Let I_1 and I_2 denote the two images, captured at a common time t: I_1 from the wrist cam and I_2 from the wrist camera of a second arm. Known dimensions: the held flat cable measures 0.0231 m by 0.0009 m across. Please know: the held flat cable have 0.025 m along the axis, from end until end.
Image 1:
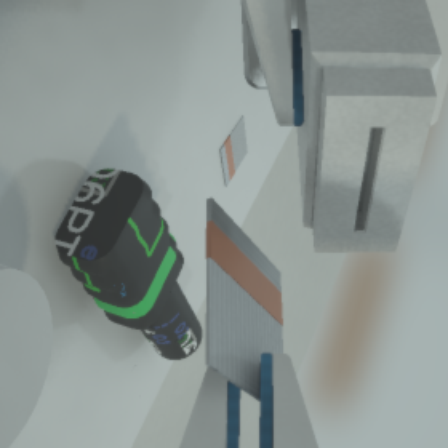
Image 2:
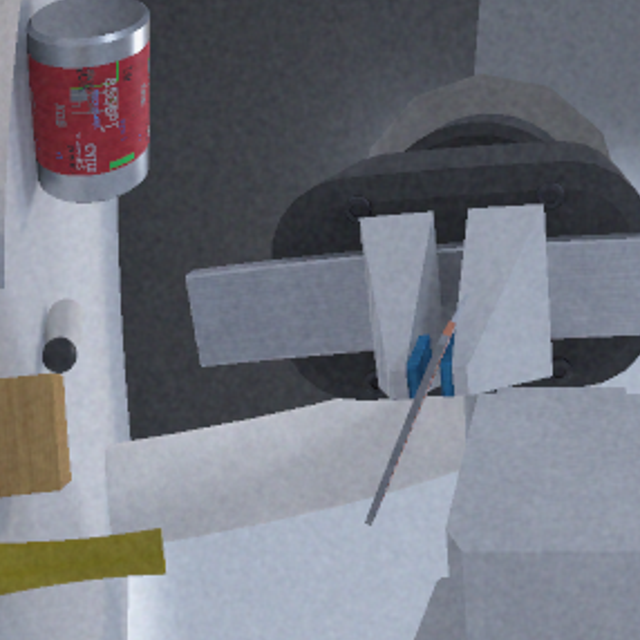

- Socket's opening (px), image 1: [367, 185]
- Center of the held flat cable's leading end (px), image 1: [246, 238]
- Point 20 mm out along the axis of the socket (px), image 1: [382, 313]
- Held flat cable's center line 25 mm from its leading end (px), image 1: [250, 391]
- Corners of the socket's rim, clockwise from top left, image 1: [371, 128], [383, 128], [364, 232], [353, 232]
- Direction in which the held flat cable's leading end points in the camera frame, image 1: [-0.03, -0.90, 0.44]
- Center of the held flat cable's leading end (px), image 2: [402, 438]
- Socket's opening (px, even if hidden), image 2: [561, 537]
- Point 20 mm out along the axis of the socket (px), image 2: [561, 465]
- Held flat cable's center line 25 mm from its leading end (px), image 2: [434, 372]
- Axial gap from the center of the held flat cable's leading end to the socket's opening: 0.8 mm
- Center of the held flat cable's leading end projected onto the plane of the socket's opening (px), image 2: [401, 441]
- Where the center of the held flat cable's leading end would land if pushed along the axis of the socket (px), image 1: [246, 234]

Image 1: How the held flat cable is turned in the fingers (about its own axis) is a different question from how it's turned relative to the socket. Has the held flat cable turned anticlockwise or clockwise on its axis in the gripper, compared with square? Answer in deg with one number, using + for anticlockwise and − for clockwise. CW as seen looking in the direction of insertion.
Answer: +27.2

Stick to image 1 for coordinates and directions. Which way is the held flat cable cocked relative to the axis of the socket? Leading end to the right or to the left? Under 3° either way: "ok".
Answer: ok

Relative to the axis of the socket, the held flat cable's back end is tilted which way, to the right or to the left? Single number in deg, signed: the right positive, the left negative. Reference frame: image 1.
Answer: +0.9

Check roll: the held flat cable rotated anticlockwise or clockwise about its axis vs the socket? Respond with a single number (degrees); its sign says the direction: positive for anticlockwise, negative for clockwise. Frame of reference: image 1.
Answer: +24.5

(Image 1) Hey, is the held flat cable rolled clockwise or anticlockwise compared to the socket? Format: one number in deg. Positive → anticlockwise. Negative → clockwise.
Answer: +24.5

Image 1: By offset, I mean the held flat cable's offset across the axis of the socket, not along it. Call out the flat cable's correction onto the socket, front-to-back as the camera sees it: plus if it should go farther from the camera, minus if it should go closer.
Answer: -10.6 mm

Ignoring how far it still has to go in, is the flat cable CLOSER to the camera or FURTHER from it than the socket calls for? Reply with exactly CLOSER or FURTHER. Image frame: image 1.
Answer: FURTHER

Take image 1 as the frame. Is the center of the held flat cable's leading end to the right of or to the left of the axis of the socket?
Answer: Left
